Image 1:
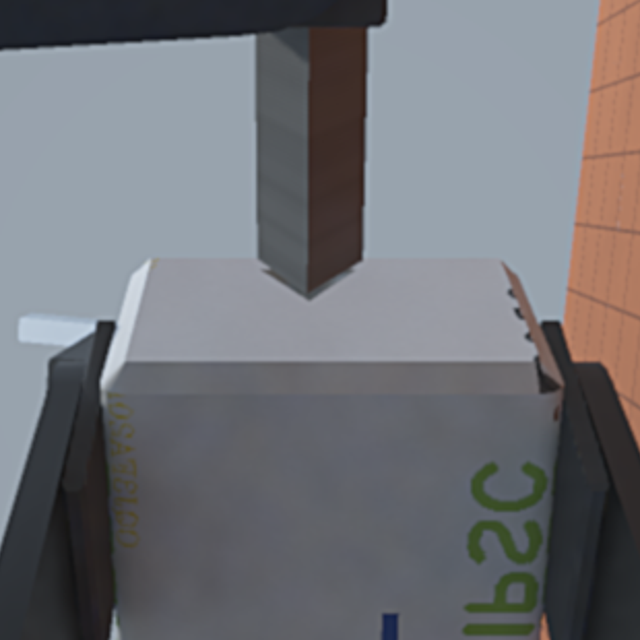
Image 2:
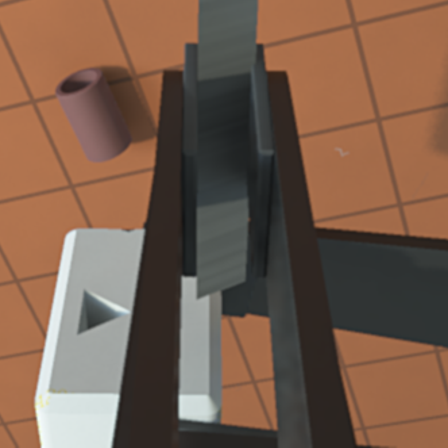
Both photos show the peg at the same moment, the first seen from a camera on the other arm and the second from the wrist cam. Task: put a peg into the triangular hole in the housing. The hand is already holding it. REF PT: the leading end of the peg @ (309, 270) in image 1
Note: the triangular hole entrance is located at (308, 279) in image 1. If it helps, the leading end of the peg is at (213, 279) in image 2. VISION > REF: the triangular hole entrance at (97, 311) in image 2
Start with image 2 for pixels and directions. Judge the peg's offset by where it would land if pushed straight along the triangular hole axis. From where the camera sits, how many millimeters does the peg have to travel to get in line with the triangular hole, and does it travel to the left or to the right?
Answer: 20 mm, to the left

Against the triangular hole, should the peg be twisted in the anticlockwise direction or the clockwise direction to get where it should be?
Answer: anticlockwise

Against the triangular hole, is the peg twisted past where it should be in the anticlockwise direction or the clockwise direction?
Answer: clockwise

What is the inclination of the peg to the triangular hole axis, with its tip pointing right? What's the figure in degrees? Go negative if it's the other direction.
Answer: 0

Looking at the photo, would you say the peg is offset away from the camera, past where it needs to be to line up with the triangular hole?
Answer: No
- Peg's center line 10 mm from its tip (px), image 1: (309, 157)
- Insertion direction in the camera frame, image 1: [0.00, 0.92, 0.40]
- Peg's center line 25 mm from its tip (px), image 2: (216, 167)
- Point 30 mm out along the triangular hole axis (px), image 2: (86, 183)
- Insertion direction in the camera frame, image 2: [-0.01, 0.84, 0.54]
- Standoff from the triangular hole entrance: 9 mm
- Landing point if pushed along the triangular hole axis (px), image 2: (213, 314)
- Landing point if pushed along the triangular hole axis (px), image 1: (308, 364)

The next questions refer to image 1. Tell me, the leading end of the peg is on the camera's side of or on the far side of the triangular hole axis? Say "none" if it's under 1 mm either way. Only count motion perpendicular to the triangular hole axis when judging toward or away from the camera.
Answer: Camera's side

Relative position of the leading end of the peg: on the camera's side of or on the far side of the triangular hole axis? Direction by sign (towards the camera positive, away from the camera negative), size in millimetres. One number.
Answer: 20
